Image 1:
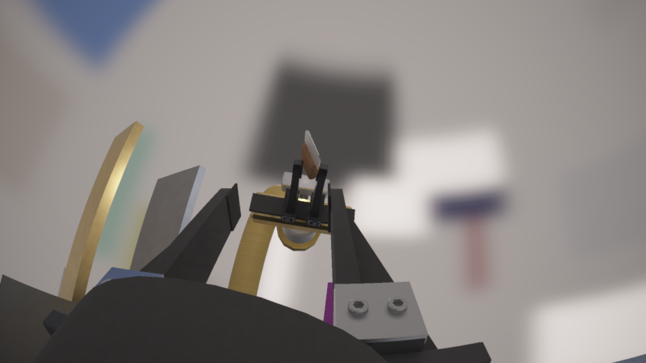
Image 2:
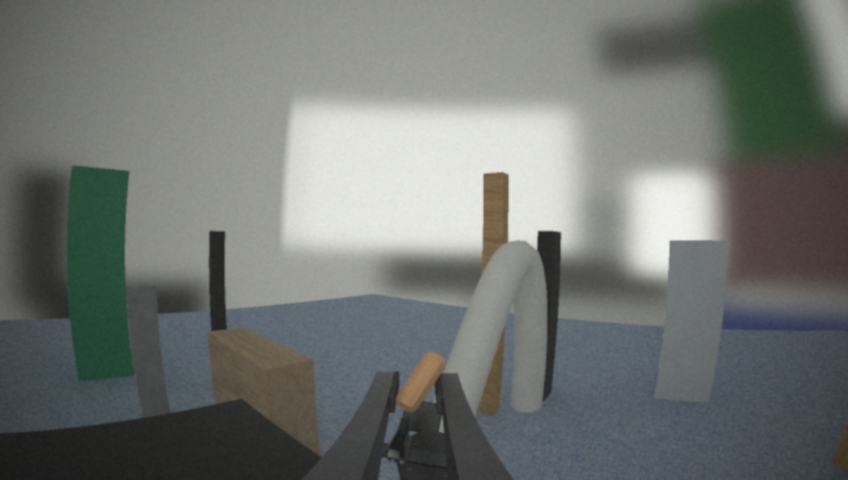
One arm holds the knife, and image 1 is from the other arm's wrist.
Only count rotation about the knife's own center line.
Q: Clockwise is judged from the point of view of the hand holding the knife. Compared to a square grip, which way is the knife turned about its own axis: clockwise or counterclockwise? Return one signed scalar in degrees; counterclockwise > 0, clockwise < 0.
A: -32
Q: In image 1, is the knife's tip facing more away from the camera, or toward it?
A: Toward
